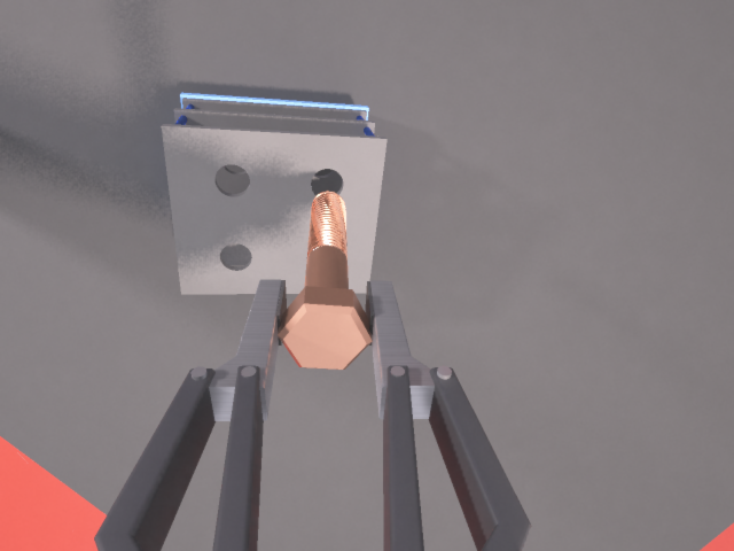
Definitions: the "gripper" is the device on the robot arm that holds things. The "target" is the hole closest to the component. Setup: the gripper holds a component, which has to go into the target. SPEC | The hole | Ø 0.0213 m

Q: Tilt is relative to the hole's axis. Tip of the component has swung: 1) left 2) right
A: 2

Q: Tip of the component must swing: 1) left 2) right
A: 1

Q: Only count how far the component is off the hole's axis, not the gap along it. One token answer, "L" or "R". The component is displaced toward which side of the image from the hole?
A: L

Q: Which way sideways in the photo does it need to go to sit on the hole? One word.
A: right

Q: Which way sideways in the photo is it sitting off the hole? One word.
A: left
